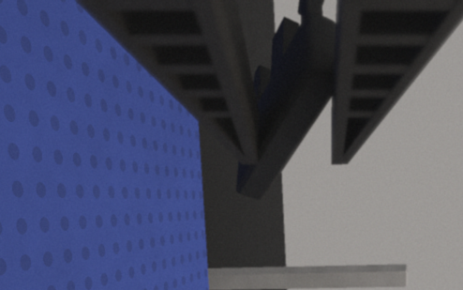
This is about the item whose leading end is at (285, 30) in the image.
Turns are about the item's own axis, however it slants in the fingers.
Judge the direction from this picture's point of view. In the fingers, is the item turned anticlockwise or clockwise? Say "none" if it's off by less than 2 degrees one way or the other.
clockwise
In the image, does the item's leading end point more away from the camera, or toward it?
away
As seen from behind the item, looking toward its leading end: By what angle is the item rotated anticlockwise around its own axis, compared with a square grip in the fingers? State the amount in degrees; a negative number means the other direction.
-28
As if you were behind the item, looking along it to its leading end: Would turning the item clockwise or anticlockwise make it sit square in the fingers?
anticlockwise
